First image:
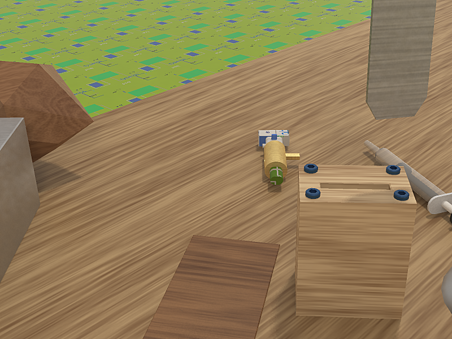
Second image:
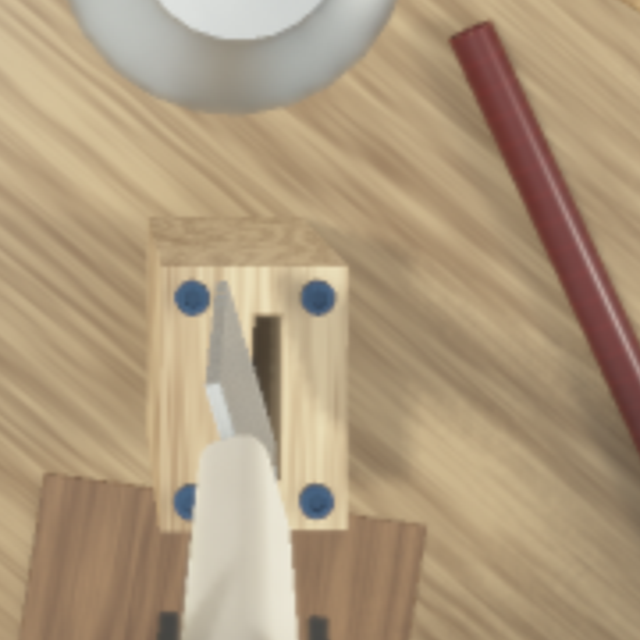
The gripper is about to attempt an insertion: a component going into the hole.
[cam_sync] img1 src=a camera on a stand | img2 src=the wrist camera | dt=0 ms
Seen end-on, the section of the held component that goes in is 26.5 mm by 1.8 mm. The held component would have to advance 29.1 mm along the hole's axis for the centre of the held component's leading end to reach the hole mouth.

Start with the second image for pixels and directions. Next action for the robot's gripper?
Tilt the component's back end 6° right, pivoting on its tip. Roll it 17° clockwise, as seen from its back end. Shift the component 6.8 mm right and 15.2 mm down in the image. Then push it straight in.
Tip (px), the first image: x=394, y=117
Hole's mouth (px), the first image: x=355, y=185
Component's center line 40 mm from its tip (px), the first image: x=402, y=20
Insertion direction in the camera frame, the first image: [0.02, 0.88, 0.47]
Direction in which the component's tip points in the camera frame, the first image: [0.02, 0.93, 0.38]
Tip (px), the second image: x=245, y=350
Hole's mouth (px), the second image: x=267, y=397
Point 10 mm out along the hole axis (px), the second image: x=273, y=412
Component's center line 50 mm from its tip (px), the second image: x=244, y=440
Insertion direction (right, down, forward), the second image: [-0.04, -0.03, 1.00]
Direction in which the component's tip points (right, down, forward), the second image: [0.06, -0.04, 1.00]
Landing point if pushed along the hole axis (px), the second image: x=229, y=314
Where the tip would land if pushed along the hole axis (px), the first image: x=388, y=178
